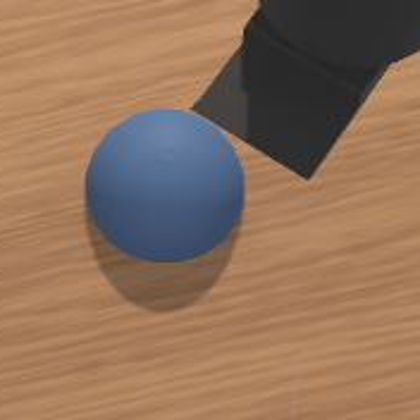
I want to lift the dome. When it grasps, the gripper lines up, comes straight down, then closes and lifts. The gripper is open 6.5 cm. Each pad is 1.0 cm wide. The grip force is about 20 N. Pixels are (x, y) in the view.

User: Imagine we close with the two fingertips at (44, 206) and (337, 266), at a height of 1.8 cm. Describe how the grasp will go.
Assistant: The fingers miss it, and close on air.
